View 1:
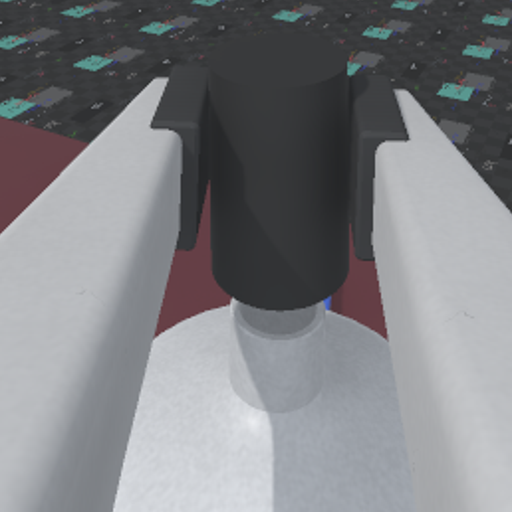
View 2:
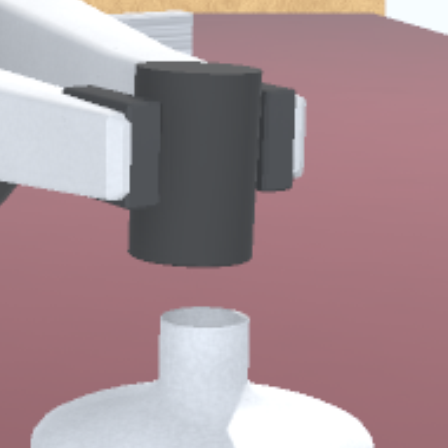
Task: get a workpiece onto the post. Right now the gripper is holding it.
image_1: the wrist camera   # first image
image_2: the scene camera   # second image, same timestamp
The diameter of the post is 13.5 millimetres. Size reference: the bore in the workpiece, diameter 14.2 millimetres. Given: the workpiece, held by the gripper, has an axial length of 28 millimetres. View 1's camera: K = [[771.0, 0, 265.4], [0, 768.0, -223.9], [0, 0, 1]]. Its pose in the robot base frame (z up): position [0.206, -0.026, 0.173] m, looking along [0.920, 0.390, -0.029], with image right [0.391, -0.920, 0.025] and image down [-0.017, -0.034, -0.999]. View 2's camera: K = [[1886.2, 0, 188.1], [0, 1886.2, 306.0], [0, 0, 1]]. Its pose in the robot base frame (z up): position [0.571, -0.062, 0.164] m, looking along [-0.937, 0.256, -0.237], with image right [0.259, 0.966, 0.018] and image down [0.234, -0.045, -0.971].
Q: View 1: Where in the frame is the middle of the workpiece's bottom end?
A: (280, 262)

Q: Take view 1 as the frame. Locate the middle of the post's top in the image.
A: (277, 305)

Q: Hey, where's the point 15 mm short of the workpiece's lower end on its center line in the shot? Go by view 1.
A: (278, 154)

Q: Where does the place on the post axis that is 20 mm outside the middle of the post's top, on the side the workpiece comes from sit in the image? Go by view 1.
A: (281, 166)

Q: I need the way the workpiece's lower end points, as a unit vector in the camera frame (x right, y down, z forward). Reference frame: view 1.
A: [0.01, 1.00, 0.03]

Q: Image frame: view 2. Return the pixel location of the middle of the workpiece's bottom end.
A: (189, 255)

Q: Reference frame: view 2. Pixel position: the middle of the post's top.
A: (204, 317)

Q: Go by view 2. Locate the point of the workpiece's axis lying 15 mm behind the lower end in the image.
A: (194, 156)

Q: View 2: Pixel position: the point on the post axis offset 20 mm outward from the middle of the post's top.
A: (207, 185)

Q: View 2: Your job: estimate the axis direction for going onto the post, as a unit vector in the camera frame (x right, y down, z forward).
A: [-0.02, 0.97, 0.24]

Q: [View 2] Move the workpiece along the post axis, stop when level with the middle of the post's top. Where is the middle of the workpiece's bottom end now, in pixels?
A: (188, 312)

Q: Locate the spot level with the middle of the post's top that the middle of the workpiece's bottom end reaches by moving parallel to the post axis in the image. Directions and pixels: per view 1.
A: (278, 325)

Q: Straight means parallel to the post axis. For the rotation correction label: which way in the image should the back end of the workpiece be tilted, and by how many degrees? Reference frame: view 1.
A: Right, 2°

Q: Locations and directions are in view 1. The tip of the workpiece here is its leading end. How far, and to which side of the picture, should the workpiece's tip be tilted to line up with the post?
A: 2° to the left

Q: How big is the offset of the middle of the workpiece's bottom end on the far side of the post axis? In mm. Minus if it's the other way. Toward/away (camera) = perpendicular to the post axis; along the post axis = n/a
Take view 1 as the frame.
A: -4

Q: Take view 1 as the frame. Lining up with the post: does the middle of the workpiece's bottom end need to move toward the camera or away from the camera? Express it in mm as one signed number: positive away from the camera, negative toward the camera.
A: 4
